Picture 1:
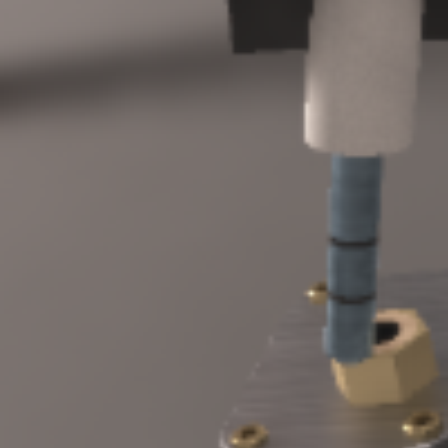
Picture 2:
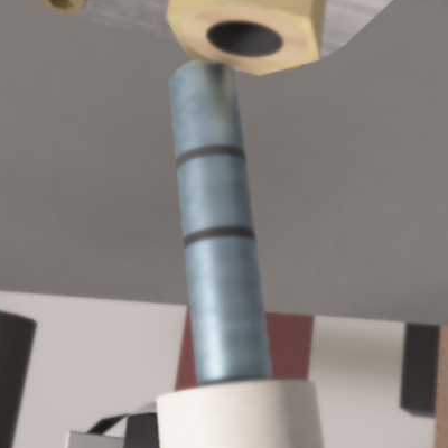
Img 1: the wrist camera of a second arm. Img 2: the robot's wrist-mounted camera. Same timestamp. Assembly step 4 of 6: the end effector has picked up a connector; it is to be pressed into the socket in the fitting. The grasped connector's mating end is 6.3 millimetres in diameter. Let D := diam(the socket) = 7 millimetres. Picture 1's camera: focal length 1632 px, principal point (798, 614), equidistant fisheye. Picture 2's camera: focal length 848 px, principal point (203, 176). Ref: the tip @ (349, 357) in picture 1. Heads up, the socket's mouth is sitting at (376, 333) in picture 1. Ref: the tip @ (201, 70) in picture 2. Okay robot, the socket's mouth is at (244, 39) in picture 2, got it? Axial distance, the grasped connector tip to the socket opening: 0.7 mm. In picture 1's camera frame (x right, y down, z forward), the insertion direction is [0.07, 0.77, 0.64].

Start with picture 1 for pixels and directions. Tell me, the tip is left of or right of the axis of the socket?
left
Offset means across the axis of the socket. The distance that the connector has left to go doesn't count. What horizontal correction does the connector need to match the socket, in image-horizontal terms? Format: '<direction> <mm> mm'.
right 4.2 mm
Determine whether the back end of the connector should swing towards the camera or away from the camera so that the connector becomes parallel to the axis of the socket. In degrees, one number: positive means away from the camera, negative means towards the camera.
-0.5
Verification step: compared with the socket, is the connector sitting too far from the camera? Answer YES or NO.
NO
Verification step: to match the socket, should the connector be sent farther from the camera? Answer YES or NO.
YES
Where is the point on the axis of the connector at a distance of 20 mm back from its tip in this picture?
(354, 213)
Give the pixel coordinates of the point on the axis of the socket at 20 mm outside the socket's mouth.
(345, 198)
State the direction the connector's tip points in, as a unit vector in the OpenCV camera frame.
[-0.16, 0.81, 0.56]
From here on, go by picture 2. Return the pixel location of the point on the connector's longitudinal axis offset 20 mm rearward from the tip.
(223, 274)
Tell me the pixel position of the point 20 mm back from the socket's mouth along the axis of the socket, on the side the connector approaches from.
(212, 258)
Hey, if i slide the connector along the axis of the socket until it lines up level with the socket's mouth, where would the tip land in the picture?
(202, 63)
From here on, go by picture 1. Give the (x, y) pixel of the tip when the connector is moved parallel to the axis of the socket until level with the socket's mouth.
(350, 361)
